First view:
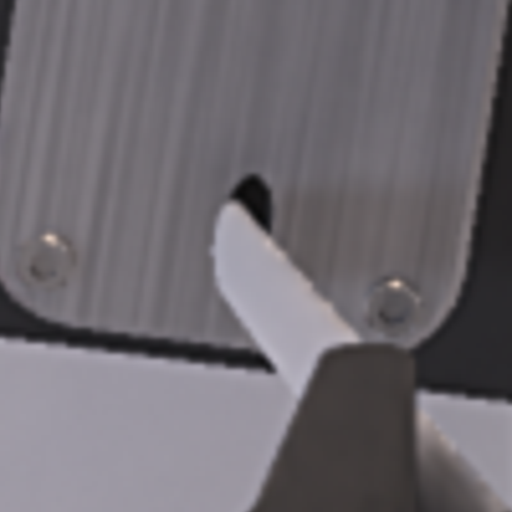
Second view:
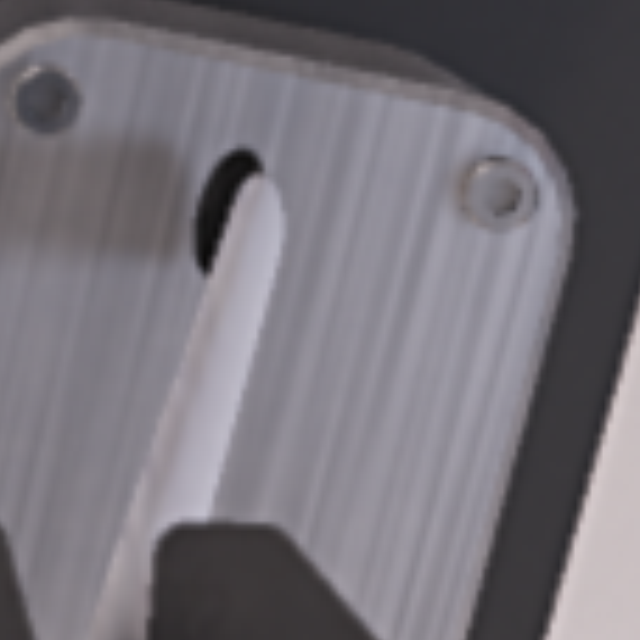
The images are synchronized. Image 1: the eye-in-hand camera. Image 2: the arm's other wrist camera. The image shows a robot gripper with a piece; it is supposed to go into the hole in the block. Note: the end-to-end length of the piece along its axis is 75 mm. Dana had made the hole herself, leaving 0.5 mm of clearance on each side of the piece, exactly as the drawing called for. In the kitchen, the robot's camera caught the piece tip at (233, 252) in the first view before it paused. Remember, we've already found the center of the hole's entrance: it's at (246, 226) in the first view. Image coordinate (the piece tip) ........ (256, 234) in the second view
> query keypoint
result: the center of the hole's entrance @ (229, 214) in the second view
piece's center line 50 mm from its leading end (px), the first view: (385, 441)
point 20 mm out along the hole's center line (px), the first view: (241, 327)
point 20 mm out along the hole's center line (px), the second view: (272, 277)
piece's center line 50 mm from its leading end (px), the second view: (148, 583)
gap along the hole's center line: 6 mm
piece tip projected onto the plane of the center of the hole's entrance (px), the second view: (244, 218)
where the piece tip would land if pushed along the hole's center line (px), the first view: (235, 224)

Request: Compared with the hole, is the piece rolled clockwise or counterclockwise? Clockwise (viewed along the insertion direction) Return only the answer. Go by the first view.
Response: counterclockwise

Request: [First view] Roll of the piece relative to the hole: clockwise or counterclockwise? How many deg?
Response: counterclockwise, 9°

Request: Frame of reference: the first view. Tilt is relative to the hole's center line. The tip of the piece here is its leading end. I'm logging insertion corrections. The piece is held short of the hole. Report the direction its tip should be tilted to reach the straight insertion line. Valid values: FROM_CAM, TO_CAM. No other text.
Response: TO_CAM

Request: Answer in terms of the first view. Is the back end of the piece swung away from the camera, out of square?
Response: No

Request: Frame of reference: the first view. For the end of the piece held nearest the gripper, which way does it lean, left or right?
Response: right

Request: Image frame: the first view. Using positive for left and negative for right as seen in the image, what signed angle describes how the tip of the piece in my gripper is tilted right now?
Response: 11°

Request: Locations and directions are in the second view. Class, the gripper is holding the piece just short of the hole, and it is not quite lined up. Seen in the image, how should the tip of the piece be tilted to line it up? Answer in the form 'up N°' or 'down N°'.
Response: down 7°

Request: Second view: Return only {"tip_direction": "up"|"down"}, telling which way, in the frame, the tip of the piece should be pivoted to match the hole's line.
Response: {"tip_direction": "down"}
